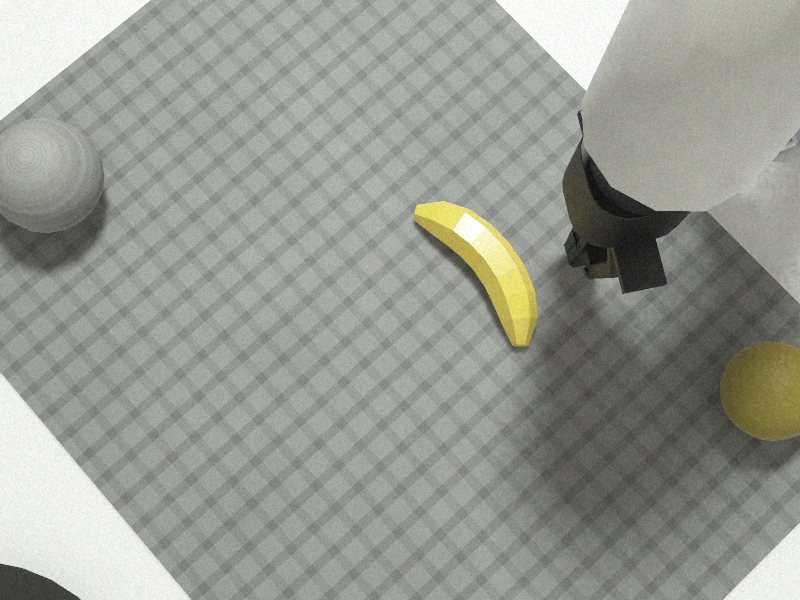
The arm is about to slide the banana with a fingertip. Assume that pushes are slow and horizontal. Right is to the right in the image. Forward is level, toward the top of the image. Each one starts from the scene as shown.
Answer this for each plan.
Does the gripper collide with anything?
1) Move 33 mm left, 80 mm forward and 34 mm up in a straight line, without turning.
No
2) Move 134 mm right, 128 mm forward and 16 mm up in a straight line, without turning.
No
